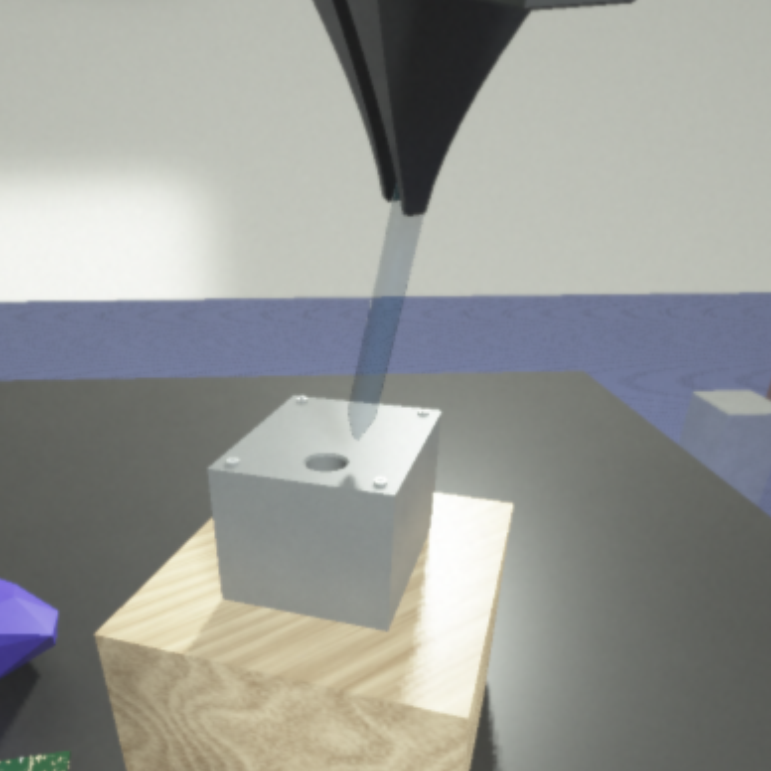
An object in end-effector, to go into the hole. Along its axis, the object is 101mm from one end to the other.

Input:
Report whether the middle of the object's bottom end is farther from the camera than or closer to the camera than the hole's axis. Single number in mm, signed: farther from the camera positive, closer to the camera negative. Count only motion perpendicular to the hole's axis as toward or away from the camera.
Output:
2.1
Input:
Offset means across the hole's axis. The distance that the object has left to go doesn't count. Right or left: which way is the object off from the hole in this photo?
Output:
It's off to the right.
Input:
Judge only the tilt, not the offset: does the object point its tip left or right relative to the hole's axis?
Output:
Left
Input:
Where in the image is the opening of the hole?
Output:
(326, 462)
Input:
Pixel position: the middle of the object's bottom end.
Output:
(356, 438)
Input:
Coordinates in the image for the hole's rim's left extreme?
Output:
(305, 461)
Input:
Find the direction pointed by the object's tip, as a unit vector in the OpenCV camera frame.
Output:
[-0.19, 0.83, 0.53]
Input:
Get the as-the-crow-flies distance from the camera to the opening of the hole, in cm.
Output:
20.3 cm
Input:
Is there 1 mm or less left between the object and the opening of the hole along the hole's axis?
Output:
No
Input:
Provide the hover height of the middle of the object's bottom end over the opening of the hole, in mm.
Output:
6.7 mm
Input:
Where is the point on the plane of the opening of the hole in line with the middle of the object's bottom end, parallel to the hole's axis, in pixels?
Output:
(355, 459)
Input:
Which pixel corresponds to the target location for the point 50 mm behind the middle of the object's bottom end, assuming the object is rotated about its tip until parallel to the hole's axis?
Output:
(358, 257)
